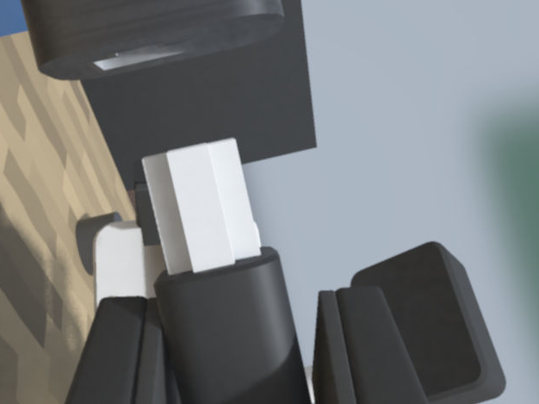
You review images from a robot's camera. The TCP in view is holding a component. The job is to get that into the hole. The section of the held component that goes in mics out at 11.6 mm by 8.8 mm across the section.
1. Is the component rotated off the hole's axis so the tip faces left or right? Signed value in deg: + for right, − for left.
1

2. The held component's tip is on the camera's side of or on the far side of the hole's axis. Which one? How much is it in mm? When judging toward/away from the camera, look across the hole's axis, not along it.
camera's side, 5.5 mm

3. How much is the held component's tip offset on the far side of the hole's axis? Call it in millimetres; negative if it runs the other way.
-5.5
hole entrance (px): (142, 56)
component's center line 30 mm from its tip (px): (241, 373)
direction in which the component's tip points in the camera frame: [-0.21, -0.97, -0.07]
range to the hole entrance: 8.6 cm

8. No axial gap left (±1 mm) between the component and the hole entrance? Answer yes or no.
no
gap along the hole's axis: 13.4 mm
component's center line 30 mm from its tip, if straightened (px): (243, 372)
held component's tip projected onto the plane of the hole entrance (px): (165, 43)
